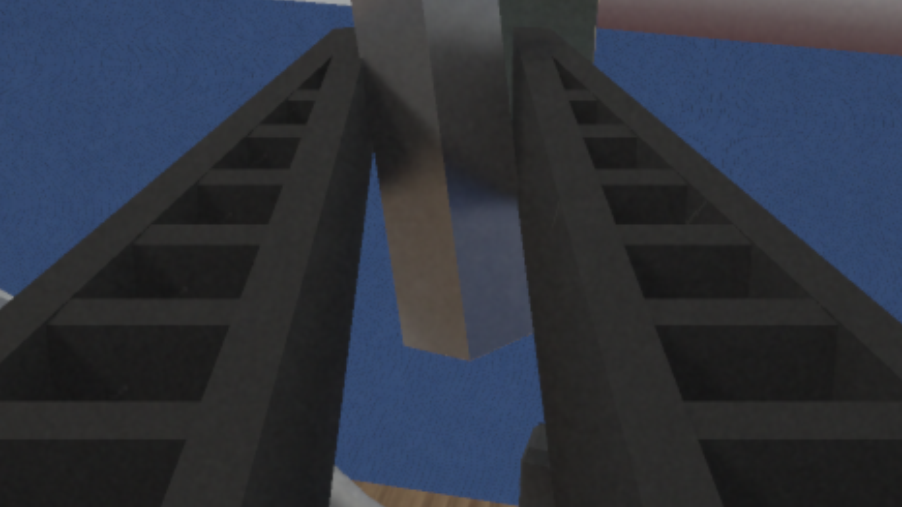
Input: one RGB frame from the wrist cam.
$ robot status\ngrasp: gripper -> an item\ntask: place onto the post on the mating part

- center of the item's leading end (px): [468, 320]
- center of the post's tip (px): [560, 440]
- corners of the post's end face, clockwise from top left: [539, 420], [592, 430], [582, 460], [527, 450]
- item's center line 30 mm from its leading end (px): [430, 28]
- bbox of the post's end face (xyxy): [527, 420, 592, 460]
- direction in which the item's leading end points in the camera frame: [0.12, 0.92, 0.38]
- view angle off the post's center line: 57 deg
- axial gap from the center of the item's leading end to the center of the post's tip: 11.1 mm
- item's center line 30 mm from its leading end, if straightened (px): [478, 18]
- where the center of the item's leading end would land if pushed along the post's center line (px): [464, 420]
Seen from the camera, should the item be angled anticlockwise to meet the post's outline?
No
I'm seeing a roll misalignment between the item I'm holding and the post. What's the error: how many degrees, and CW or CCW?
17° CCW
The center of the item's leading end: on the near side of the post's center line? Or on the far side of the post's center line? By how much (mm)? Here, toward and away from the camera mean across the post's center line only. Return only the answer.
far side, 2.3 mm
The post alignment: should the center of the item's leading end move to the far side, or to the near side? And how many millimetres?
near side, 2.3 mm
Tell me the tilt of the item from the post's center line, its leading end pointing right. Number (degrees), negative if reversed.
+8
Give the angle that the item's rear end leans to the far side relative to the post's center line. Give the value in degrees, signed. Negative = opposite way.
-5
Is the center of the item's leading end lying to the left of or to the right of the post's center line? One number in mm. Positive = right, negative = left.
-9.3
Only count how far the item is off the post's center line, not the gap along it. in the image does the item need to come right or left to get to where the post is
right
